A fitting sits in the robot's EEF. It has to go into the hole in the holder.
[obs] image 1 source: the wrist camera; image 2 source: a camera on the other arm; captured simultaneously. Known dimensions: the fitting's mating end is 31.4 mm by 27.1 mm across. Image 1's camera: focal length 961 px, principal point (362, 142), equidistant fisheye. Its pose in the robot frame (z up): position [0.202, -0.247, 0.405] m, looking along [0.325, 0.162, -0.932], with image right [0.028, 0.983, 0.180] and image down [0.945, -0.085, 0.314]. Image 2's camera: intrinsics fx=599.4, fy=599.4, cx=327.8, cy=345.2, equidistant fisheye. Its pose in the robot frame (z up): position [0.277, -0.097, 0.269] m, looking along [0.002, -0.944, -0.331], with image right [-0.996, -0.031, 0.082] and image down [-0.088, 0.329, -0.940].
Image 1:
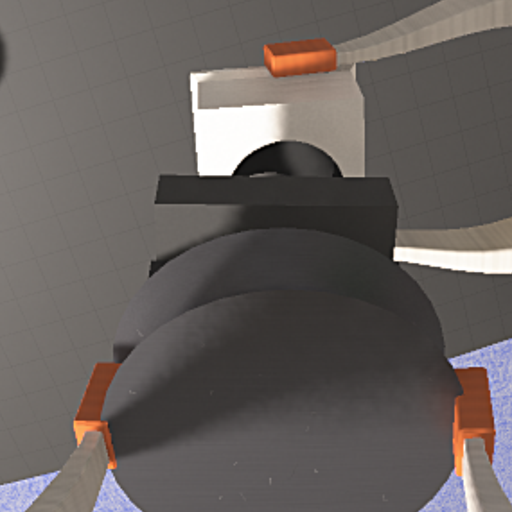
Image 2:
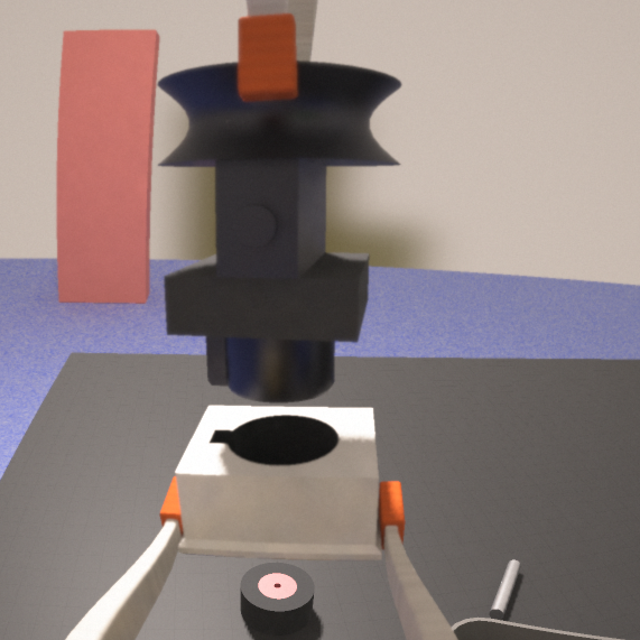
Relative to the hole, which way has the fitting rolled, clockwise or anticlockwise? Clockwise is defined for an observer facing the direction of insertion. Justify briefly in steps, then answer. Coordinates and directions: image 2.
Across its tip, its midline runs from (223, 381) to (339, 387)
Matched to the hole, that would run from (222, 383) to (340, 385)
So it's rolled about 5° clockwise
Answer: clockwise
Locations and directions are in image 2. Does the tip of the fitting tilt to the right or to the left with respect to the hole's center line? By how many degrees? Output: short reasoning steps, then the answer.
Tip at (280, 384)
50 mm back along its center line: (279, 180)
If it were straight, that would be at (275, 181)
The difference has a component of 3.7 px to the right
At about 4.32 px/mm, that's 3.7 / 4.32 = 0.9 mm
Its rear end leans asin(0.9 / 50) = 1° that way, so its tip points to the left
Answer: 1° left
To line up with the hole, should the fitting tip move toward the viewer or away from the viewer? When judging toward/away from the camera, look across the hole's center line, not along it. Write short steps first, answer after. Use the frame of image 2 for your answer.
Image 2: tip at (280, 384), hole at (283, 438)
Image 1: tip at (269, 225), hole at (286, 195)
Let g be the gap along the axis, d the offset away from image 2's camera, and s the offset to the right in image 2
s ≈ -0.2 mm
In image 2 it looks 13.4 mm out along the axis: 0.89 g + 0.46 d = 13.4
In image 1 it looks -5.0 mm across the axis (right is positive): -1.0 d + 0.03 s = -5.0
Solving: g = 12.5 mm, d = 5.0 mm
Answer: toward
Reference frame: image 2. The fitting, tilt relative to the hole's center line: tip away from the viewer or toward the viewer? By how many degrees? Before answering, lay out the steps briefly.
If it were straight, the fitting would be seen about 68° from end-on
It's seen about 71° from end-on
Its rear end leans 71 - 68 = 3° away from the viewer, so its tip points toward the viewer
Answer: 3° toward
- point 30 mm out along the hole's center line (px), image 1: (300, 260)
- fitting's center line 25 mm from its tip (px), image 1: (273, 283)
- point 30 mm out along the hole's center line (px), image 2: (279, 322)
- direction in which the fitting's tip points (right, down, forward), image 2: [-0.01, 0.96, 0.27]
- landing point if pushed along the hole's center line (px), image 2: (282, 429)
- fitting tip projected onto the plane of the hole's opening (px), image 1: (265, 200)
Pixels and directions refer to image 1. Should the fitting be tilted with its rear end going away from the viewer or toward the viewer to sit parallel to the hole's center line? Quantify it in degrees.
1° away
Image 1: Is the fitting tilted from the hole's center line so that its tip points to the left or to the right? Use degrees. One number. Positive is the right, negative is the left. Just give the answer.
3
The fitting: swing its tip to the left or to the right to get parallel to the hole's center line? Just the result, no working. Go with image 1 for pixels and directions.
left
